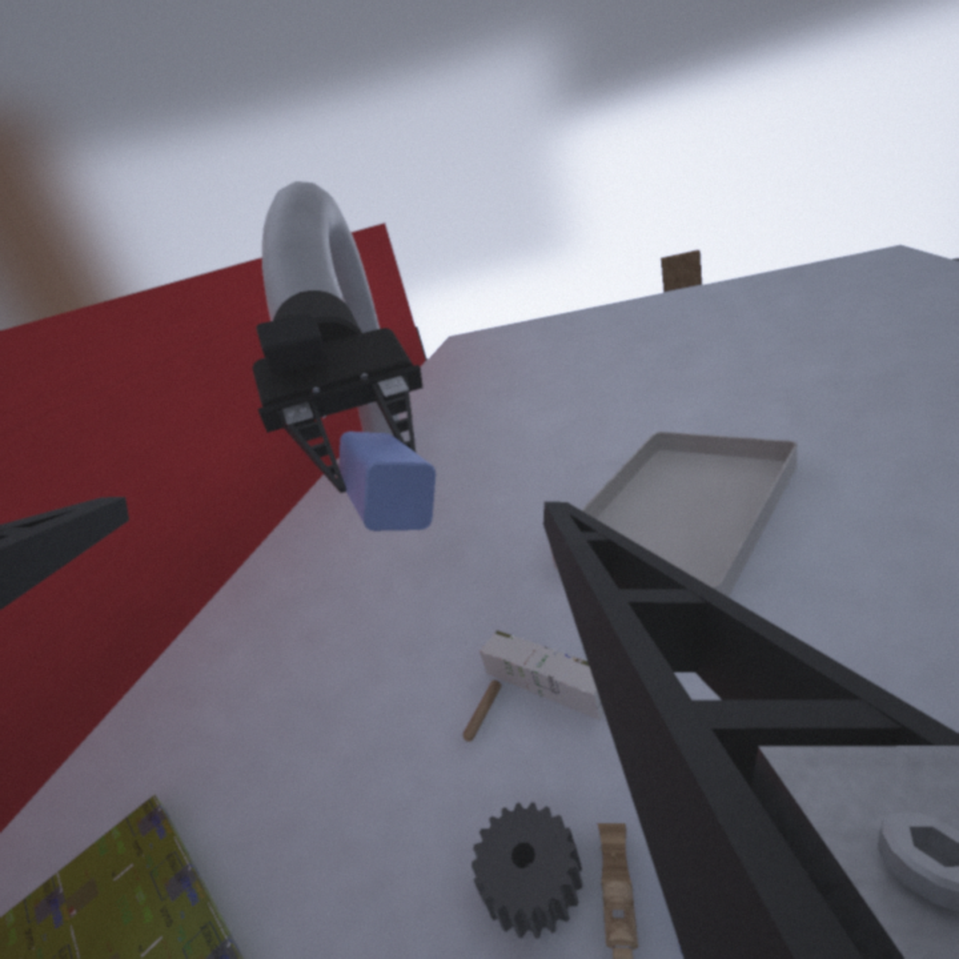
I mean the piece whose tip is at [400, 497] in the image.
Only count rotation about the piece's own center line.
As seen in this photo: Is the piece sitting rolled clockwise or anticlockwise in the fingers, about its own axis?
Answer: clockwise

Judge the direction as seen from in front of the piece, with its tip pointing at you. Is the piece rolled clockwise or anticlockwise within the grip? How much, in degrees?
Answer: 20° clockwise

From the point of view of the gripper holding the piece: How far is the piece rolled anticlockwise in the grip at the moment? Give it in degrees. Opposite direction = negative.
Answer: +20

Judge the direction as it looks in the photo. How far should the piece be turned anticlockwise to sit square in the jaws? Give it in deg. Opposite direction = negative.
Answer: +20
